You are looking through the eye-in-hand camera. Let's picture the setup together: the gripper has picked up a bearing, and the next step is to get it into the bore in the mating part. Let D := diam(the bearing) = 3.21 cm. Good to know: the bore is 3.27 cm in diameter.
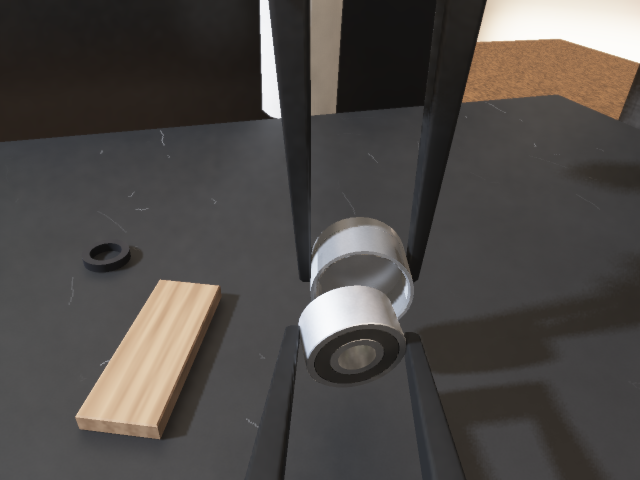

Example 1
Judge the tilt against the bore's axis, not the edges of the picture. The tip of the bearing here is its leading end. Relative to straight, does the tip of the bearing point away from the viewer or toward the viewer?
toward
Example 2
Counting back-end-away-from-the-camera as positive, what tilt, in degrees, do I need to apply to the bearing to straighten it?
-10.5 degrees
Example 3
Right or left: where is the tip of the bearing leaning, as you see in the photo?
left
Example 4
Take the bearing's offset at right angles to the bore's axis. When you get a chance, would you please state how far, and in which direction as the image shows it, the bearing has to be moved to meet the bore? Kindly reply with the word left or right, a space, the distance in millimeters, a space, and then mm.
right 6.4 mm
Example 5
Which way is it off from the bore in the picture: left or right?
Left
